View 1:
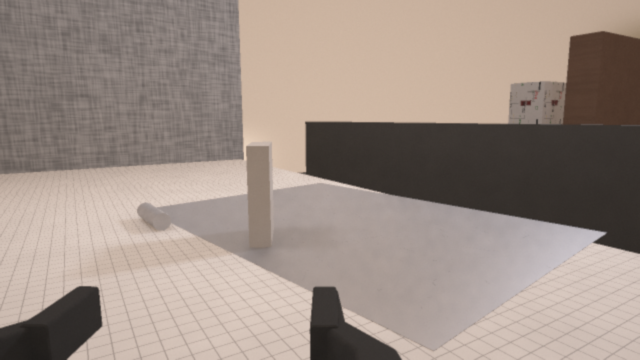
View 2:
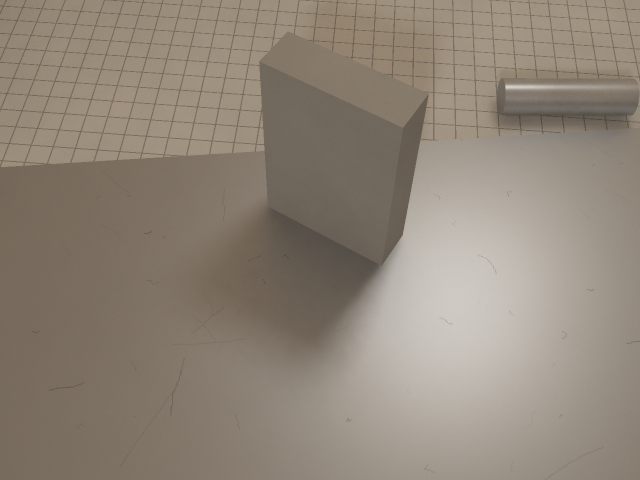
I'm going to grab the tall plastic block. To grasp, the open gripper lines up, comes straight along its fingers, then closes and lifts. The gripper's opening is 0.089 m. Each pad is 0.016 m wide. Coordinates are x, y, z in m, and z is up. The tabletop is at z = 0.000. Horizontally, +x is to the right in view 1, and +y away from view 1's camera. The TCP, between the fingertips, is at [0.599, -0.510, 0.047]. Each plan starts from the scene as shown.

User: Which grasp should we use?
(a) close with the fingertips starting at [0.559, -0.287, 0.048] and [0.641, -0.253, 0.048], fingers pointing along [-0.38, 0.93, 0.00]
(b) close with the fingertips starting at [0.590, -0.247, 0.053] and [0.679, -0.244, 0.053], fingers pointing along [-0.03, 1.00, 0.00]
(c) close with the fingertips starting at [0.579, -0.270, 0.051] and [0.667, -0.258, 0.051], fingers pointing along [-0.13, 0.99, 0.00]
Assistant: (a)
